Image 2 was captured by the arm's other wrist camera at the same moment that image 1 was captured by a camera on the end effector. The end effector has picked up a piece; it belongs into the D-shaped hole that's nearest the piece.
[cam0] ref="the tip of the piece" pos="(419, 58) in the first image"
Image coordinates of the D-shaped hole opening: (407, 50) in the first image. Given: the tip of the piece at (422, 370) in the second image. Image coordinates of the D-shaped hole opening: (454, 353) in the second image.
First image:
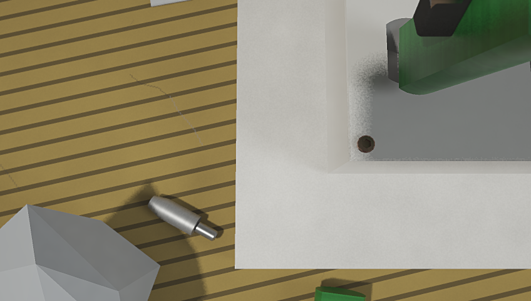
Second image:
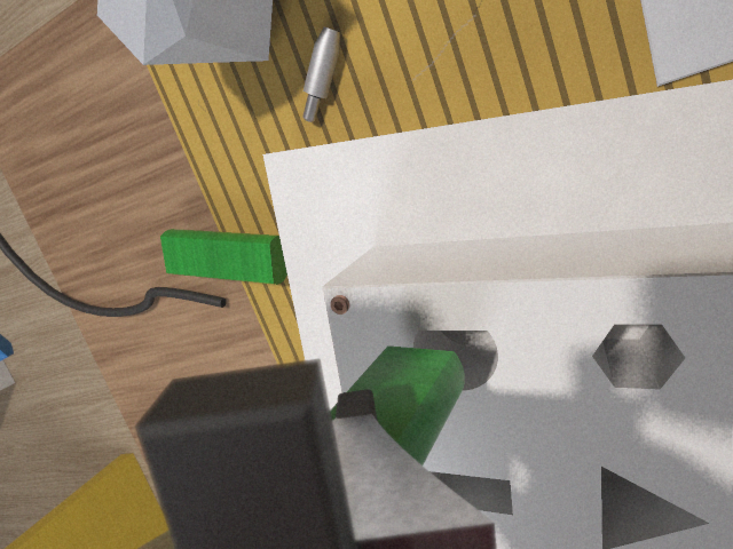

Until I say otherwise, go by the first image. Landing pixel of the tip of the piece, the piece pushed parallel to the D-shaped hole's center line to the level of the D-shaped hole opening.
(408, 69)
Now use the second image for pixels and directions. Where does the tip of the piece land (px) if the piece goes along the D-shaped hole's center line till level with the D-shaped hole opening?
(431, 352)
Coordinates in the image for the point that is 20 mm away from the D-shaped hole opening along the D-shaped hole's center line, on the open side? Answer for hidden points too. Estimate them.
(440, 390)
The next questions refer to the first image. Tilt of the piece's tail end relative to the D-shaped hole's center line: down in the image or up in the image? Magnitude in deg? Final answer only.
down, 8°
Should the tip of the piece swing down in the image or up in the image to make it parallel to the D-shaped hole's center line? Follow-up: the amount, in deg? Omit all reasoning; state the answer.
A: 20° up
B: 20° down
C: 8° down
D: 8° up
C
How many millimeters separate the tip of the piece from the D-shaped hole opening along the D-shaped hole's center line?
10.5 mm
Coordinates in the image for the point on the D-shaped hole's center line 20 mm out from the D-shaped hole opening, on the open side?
(430, 25)
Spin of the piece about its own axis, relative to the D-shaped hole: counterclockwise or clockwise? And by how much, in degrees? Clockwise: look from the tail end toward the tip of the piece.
0°
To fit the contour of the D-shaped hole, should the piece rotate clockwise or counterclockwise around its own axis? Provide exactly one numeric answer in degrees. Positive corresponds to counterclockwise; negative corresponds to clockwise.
0
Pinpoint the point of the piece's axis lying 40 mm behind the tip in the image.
(492, 18)
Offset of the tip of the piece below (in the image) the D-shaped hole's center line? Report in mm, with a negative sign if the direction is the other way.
6.7
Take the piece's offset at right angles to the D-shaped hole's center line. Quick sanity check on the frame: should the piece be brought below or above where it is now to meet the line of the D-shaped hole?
Above
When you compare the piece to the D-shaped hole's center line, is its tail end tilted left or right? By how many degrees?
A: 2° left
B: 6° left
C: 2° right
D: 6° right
C
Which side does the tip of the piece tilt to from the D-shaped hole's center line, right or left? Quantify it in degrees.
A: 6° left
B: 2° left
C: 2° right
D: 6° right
B
